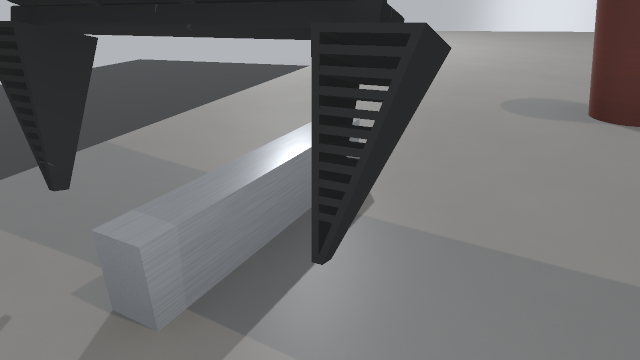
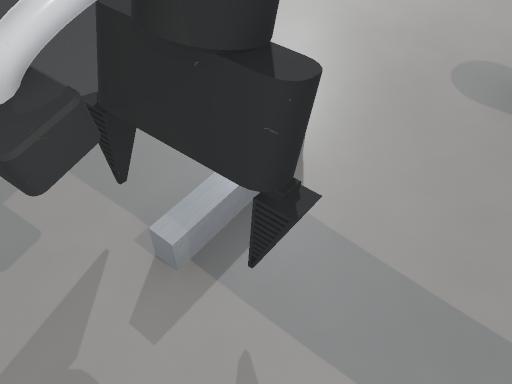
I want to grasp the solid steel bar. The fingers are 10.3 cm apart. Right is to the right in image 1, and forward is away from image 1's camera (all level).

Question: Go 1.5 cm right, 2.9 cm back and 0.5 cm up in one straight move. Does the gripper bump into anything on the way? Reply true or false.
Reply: false
